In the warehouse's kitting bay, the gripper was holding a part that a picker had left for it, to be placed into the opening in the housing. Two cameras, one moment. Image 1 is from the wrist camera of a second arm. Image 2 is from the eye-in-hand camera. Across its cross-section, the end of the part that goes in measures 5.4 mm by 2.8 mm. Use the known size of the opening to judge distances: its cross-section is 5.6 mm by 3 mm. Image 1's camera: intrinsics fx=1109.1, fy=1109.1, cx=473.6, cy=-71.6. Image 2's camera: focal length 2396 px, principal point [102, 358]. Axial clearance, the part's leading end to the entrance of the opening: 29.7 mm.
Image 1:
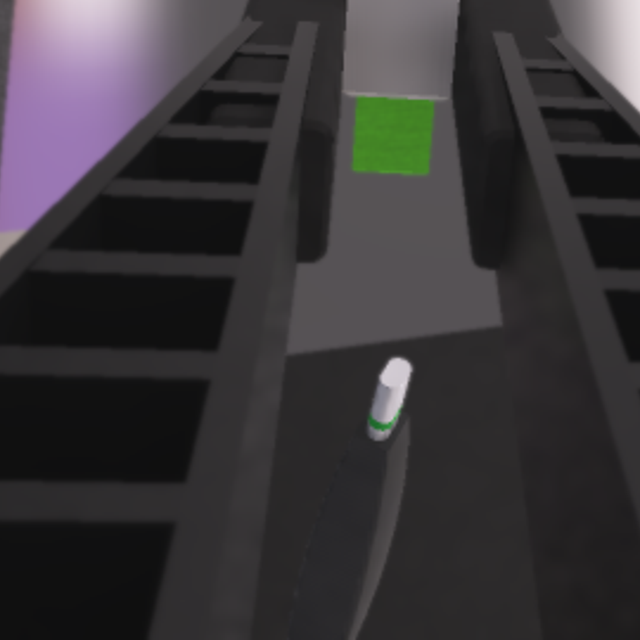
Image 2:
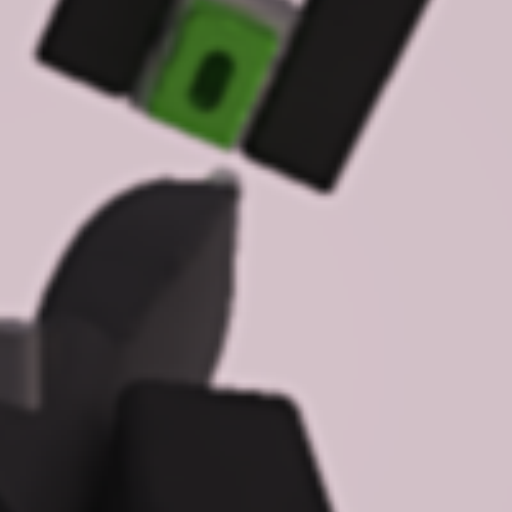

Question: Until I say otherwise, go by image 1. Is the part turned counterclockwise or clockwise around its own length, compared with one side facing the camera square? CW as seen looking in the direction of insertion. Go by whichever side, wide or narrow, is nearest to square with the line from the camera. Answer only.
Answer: counterclockwise
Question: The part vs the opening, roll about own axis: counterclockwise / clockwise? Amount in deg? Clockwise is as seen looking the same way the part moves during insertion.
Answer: 21° counterclockwise
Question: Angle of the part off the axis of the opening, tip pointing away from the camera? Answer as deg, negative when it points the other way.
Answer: -5
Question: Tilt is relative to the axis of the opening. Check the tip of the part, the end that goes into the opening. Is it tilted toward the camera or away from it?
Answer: Toward the camera
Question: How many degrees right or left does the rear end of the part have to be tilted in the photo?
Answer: 8° right.
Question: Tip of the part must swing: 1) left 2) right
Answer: 1
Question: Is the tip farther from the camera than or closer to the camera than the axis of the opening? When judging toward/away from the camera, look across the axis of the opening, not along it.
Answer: farther
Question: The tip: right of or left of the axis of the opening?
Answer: right
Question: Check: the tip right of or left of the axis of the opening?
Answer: right
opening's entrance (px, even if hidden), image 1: [390, 151]
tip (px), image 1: [395, 372]
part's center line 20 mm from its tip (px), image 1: [361, 502]
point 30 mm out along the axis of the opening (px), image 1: [373, 392]
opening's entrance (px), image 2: [211, 81]
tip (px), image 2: [223, 201]
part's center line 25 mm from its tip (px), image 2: [158, 290]
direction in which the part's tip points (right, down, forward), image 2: [0.21, -0.29, 0.93]
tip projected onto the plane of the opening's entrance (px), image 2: [223, 127]
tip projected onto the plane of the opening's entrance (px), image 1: [414, 139]
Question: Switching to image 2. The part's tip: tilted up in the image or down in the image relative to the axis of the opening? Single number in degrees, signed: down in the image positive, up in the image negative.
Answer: -1
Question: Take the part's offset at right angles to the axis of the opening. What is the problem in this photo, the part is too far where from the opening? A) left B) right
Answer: B
